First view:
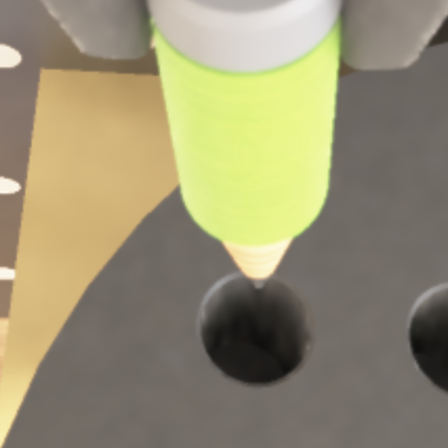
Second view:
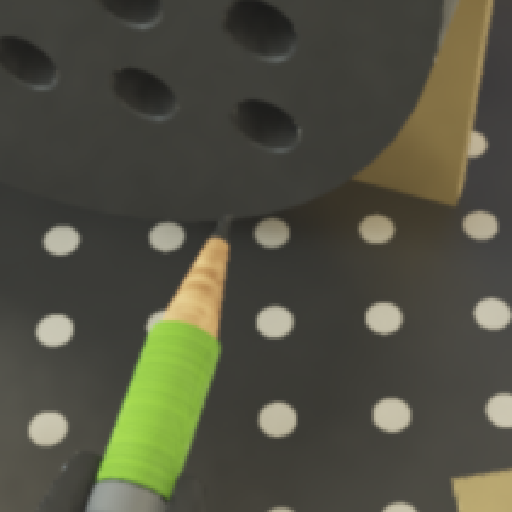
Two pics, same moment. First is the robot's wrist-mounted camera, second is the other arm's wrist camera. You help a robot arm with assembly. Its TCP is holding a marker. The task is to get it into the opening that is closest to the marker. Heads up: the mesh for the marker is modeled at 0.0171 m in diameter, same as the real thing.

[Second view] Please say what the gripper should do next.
Swing the marker's tail end 5° left, pivoting on its leading end. Move the marker 0.8 mm left and 3.7 mm away from the camera. Then slide it straight in.
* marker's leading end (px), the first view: (258, 282)
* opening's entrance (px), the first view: (255, 327)
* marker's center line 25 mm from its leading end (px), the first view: (255, 218)
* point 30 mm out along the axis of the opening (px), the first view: (271, 266)
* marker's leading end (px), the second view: (228, 214)
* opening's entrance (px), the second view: (265, 126)
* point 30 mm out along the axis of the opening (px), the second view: (225, 212)
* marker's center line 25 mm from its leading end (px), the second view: (200, 295)
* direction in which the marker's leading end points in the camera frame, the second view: [0.23, -0.84, 0.49]
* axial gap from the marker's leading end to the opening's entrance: 32.5 mm
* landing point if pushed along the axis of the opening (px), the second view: (271, 120)
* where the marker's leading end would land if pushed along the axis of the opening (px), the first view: (243, 345)
